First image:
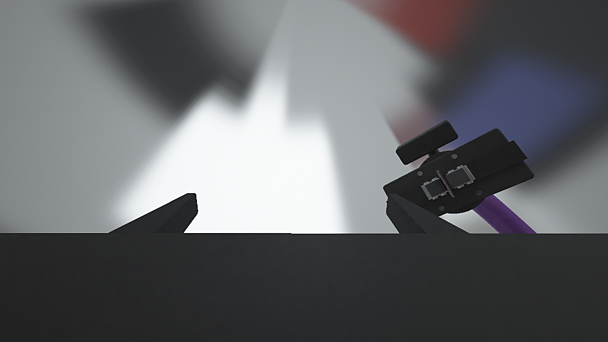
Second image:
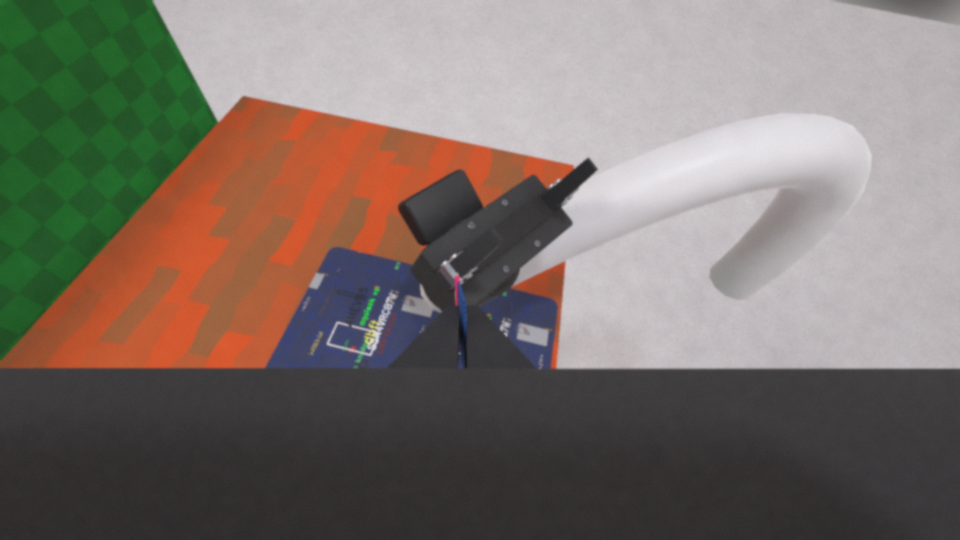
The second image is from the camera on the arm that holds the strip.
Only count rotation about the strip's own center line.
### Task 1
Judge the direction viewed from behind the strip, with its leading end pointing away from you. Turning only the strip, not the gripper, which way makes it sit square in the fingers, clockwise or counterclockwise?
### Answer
clockwise
